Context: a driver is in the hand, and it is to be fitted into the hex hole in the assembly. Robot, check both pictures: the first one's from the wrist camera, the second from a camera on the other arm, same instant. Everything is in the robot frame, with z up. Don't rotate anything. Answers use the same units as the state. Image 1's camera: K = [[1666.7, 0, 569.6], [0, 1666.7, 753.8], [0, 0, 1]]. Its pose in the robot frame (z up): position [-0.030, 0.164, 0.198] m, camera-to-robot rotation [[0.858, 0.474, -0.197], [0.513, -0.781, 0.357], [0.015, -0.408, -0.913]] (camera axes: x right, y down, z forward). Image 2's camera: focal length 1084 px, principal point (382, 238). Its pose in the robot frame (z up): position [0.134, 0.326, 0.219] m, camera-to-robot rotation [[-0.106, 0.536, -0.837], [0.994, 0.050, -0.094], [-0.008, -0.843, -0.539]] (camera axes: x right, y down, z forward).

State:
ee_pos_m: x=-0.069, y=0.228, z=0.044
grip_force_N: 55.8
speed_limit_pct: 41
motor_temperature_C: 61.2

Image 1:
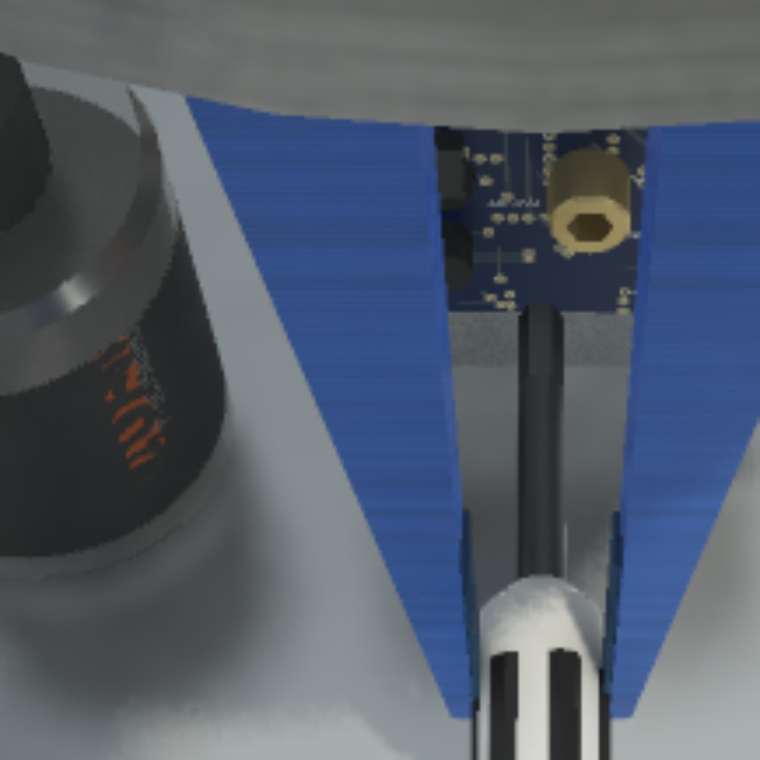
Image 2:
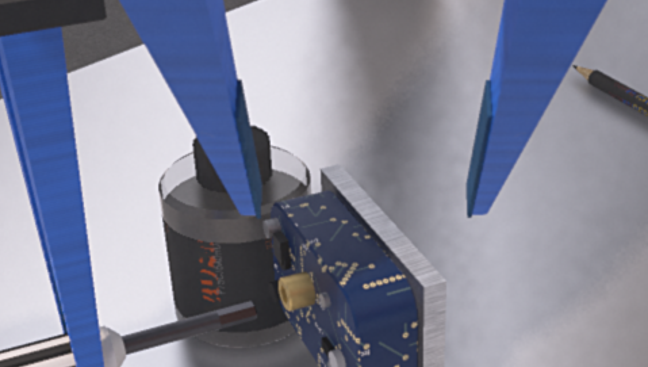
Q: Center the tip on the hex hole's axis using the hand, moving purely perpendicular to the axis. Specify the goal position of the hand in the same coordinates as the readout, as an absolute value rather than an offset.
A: x=-0.064, y=0.231, z=0.050
